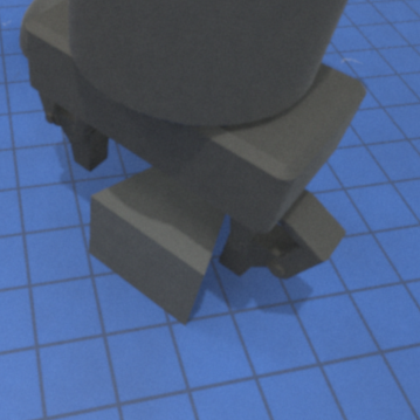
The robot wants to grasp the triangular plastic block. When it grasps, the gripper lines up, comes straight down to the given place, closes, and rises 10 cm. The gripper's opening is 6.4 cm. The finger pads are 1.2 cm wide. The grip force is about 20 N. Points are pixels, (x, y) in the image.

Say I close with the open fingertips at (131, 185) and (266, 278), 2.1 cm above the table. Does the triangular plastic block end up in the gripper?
Yes.
